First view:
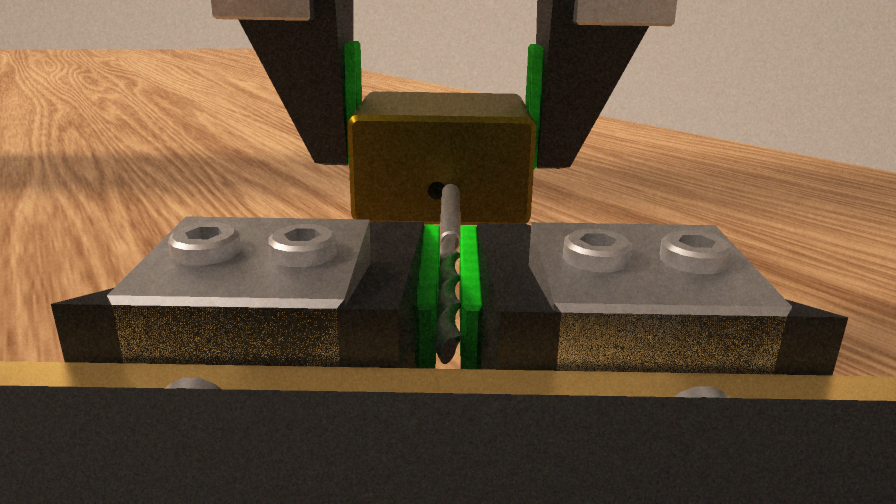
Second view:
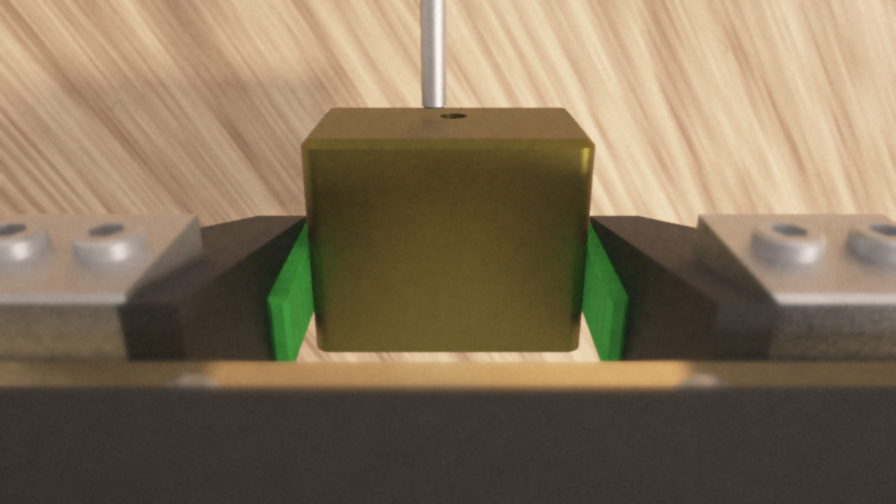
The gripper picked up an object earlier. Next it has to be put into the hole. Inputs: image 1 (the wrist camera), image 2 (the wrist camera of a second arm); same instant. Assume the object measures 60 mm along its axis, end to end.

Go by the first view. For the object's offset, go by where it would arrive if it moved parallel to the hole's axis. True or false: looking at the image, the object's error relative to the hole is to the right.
True

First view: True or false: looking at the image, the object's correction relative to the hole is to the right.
False

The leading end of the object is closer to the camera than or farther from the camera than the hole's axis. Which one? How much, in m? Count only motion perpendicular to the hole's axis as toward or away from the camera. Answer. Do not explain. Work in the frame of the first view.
closer, 0.0002 m

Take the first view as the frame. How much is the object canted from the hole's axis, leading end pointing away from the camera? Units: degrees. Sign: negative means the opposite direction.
1.0

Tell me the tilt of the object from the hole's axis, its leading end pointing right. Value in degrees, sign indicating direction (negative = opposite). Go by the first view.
0.0

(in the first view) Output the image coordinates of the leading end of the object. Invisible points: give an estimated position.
(450, 192)

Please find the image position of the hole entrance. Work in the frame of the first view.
(437, 190)

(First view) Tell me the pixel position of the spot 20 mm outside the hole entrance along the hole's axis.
(434, 227)

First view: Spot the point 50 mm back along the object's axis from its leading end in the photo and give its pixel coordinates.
(449, 309)

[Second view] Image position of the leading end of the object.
(433, 107)

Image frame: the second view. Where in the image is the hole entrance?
(453, 116)

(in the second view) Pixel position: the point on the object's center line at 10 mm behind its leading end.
(433, 26)

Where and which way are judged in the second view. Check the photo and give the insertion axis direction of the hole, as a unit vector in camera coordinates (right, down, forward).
[0.00, 0.92, 0.38]

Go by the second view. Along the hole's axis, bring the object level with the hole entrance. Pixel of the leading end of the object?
(434, 116)

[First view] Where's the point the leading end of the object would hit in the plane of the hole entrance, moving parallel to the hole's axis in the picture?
(450, 190)
